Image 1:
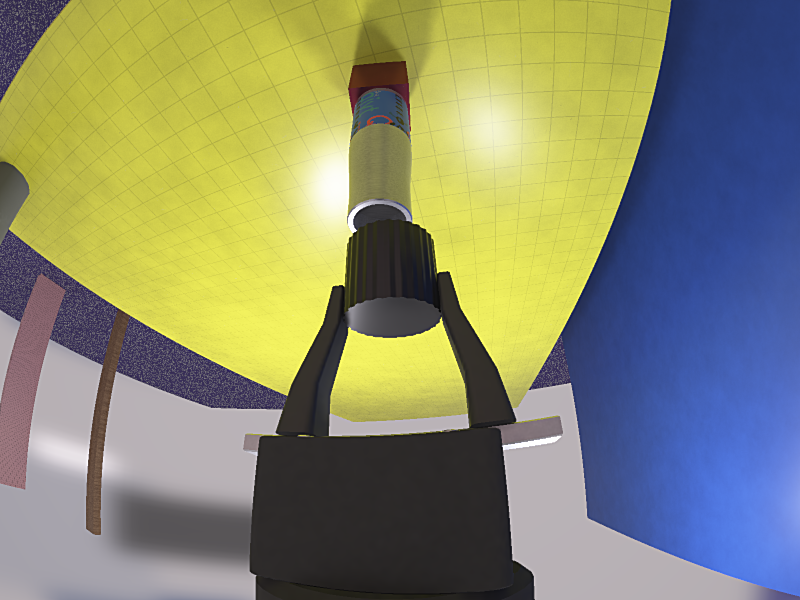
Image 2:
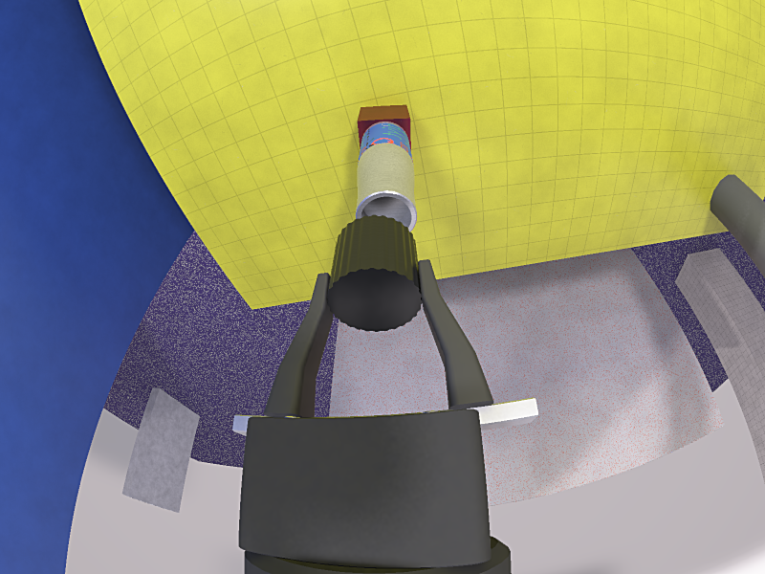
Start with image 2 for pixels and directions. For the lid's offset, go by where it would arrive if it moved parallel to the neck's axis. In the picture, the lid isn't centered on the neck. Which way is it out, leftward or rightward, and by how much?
Leftward, 4.5 mm

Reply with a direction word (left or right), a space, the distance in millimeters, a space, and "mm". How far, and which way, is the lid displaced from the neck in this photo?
left 4.5 mm

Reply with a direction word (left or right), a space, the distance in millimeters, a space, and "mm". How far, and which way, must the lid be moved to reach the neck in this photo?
right 4.5 mm

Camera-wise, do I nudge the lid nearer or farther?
nearer

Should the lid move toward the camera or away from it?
toward
